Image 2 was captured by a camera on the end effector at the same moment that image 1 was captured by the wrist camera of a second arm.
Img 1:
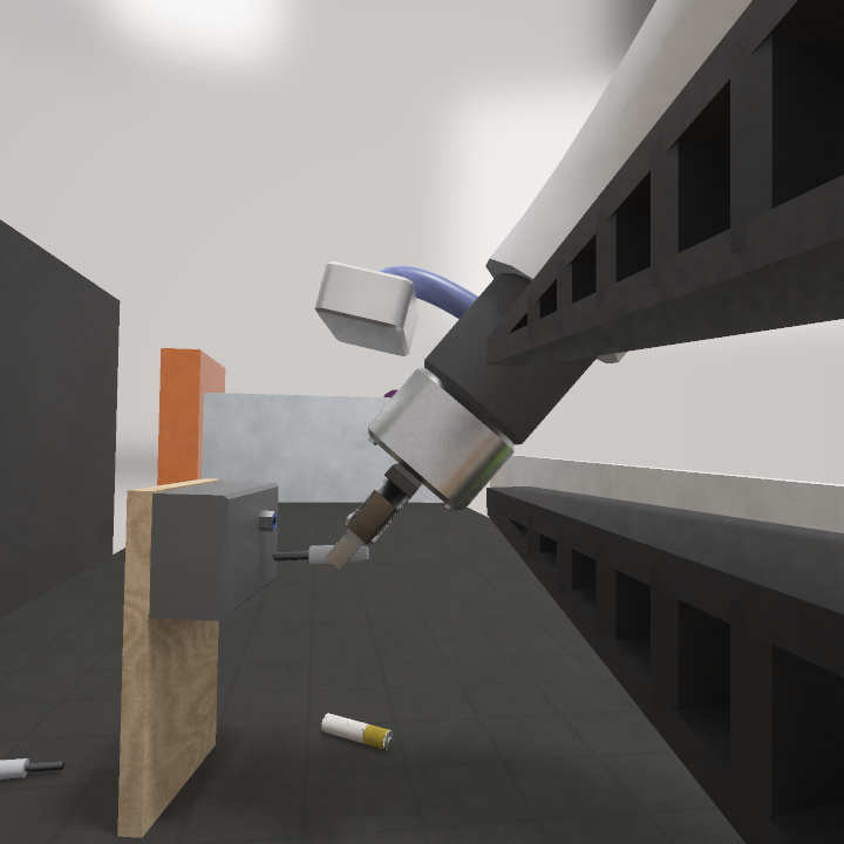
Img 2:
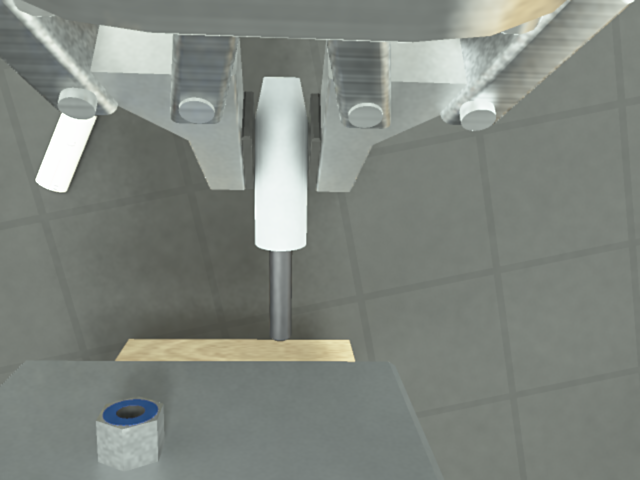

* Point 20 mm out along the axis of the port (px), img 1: (312, 522)
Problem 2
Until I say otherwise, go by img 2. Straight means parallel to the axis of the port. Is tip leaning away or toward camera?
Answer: away
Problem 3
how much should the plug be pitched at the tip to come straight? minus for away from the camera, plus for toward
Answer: +4.1°
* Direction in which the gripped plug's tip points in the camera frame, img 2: [-0.02, 0.96, 0.29]
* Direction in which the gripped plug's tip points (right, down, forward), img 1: [-1.00, 0.06, 0.06]
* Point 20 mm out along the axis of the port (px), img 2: (125, 291)
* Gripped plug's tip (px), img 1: (274, 556)
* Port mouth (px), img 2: (130, 412)
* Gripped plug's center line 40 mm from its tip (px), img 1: (356, 553)
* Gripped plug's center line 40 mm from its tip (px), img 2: (281, 113)
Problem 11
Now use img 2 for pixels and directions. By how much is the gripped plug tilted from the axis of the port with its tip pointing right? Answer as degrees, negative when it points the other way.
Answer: 1.0
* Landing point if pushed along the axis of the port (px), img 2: (279, 374)
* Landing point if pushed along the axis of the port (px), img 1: (259, 556)
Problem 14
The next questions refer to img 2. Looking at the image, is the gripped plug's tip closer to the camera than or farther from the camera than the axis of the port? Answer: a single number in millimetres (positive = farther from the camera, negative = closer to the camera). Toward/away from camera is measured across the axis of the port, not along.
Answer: 11.0
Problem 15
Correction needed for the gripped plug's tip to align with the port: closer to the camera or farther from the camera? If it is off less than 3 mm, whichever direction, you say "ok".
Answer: Closer
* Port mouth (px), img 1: (274, 521)
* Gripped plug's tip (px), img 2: (280, 338)
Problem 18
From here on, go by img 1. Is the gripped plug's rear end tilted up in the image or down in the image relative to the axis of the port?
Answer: Up
